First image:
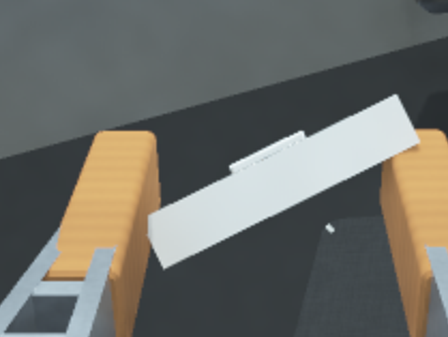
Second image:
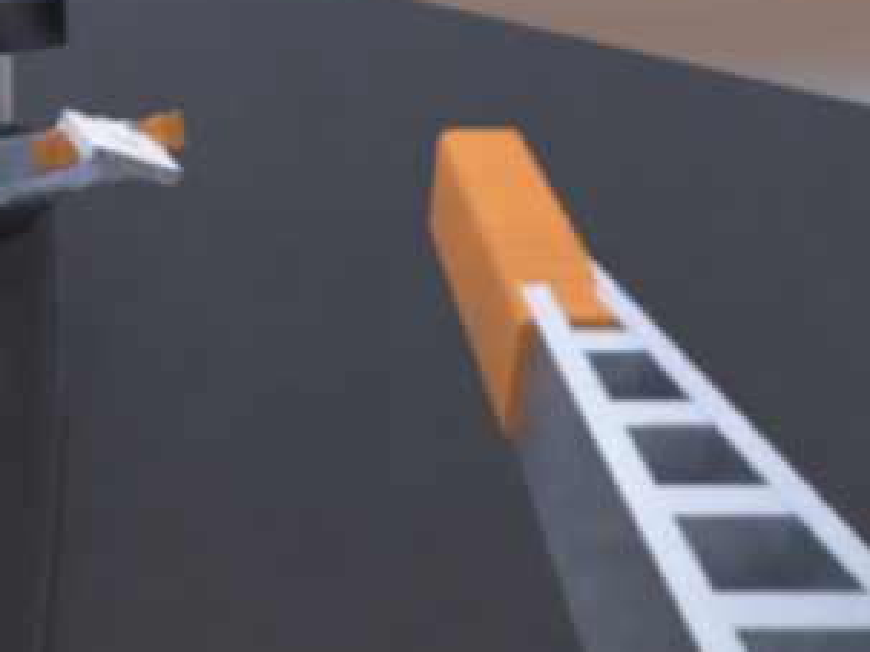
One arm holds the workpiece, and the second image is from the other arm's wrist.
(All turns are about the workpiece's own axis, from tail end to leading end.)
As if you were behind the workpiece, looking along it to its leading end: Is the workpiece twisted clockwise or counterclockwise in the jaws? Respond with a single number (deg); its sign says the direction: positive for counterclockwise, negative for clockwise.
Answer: +26
